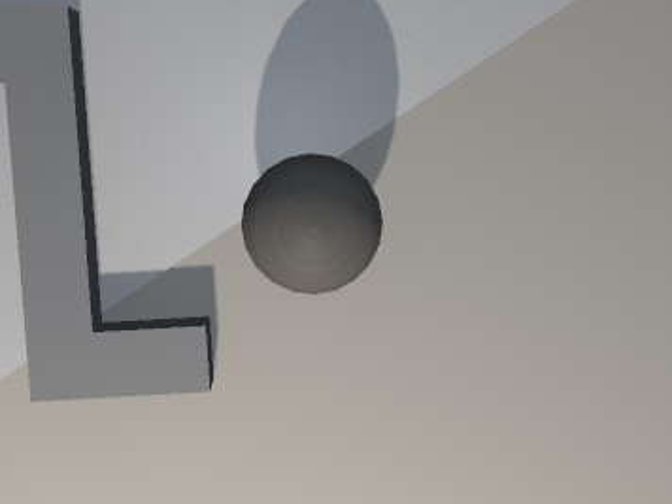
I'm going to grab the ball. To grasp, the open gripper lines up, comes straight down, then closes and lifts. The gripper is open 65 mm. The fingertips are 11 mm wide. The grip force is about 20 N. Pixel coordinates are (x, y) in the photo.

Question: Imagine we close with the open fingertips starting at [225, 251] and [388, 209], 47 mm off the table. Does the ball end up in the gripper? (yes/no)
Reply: no
